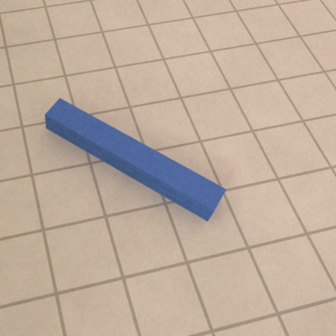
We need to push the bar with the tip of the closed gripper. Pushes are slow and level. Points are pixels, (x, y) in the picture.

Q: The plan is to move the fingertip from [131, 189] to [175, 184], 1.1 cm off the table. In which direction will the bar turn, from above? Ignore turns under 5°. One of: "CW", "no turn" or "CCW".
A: CCW
